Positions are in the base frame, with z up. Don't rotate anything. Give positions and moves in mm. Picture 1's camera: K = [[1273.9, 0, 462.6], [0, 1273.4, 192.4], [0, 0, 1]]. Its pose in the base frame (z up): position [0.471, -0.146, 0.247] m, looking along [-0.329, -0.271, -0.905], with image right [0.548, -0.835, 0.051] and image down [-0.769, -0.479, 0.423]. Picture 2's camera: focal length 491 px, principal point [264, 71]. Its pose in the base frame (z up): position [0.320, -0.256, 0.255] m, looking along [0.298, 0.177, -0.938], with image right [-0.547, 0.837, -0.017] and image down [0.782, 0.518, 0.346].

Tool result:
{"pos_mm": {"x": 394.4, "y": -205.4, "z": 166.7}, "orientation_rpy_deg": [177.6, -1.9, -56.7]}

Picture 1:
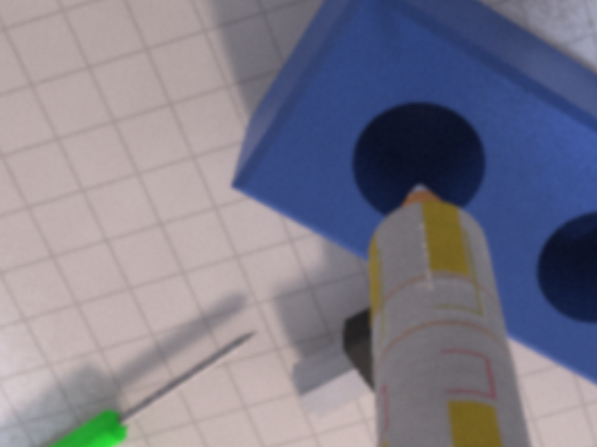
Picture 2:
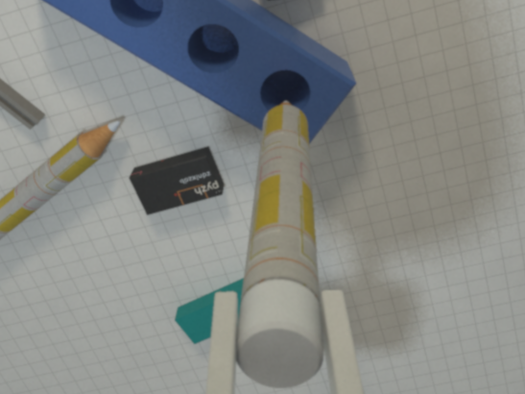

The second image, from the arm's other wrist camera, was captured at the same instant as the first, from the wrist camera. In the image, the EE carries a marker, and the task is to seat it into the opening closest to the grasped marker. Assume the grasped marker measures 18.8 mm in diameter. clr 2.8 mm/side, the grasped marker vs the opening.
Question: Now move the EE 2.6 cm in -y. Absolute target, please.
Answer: {"x": 394.4, "y": -231.4, "z": 166.7}

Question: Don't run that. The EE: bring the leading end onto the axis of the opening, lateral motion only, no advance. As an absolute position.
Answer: {"x": 394.5, "y": -205.5, "z": 166.7}

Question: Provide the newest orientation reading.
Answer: [177.6, -1.9, -56.7]
